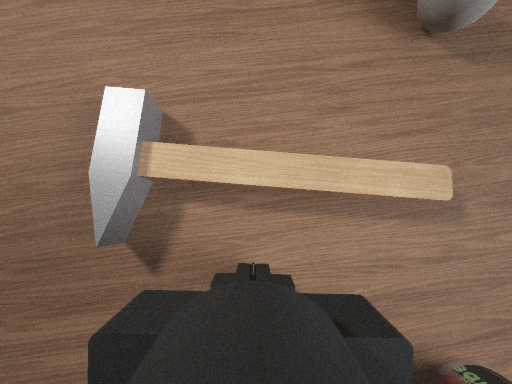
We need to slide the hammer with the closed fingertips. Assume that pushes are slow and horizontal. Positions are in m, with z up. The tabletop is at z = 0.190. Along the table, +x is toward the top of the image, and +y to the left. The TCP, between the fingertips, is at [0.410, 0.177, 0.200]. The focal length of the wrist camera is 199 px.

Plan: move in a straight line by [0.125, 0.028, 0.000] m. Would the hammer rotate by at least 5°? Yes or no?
Yes

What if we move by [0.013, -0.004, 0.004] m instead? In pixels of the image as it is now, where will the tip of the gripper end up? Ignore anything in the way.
[258, 259]

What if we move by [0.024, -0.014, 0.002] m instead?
[271, 242]

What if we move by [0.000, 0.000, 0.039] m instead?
[252, 294]

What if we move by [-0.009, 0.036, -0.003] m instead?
[205, 286]

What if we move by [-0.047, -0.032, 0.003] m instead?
[298, 345]
